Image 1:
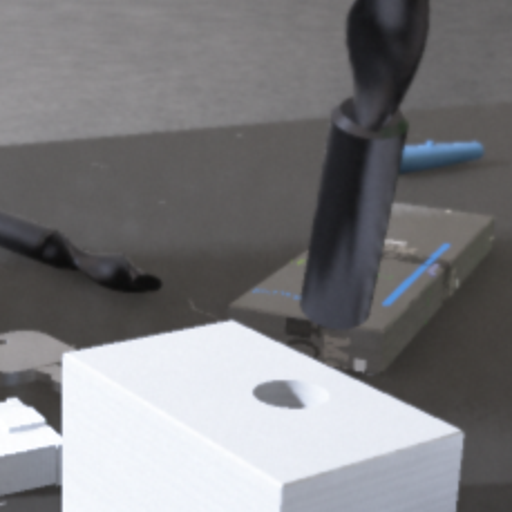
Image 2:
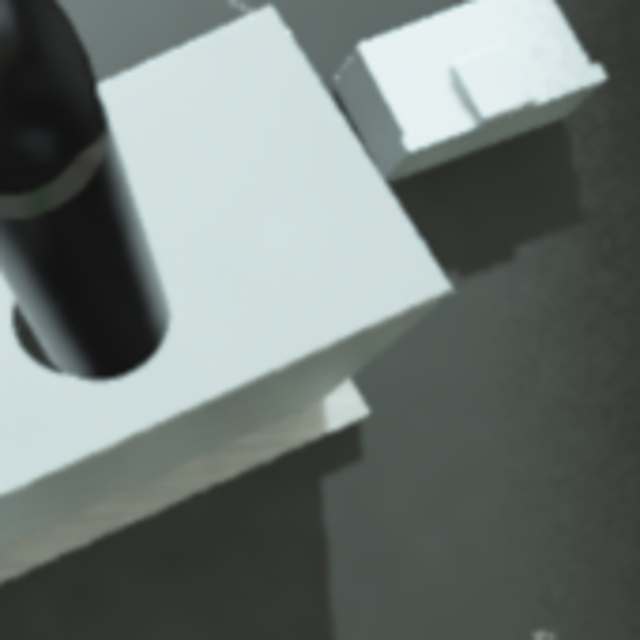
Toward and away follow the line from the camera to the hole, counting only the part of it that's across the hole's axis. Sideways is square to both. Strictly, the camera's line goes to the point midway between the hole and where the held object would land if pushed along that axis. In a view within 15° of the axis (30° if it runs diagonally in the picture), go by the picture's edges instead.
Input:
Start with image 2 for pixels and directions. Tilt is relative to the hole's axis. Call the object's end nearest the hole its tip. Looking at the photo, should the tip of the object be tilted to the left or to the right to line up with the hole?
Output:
To the left.

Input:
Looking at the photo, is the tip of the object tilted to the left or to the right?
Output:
To the right.

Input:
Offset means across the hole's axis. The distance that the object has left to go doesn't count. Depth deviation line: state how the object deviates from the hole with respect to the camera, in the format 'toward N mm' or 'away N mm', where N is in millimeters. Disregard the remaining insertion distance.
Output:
toward 6 mm

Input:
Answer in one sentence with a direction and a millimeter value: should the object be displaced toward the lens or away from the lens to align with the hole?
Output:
It should be displaced 6 mm away from the lens.

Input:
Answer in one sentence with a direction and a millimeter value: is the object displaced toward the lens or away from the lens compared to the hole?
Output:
It is displaced 6 mm toward the lens.

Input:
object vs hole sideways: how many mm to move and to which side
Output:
3 mm, left
